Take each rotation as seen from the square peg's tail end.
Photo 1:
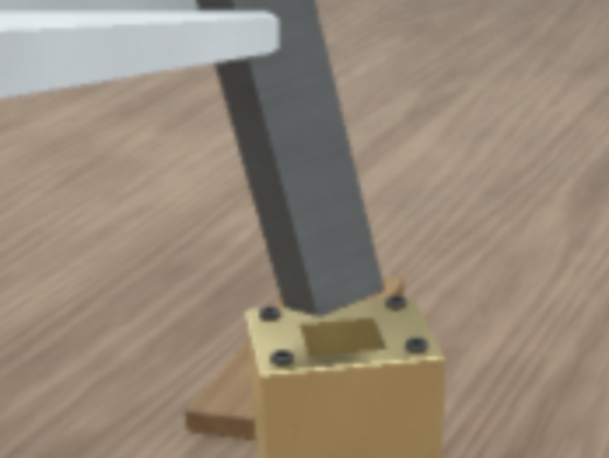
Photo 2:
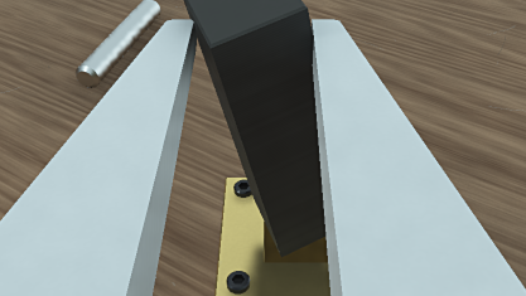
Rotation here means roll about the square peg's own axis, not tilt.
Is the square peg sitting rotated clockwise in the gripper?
No
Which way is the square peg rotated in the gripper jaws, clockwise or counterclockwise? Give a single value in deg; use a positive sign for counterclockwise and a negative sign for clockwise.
23
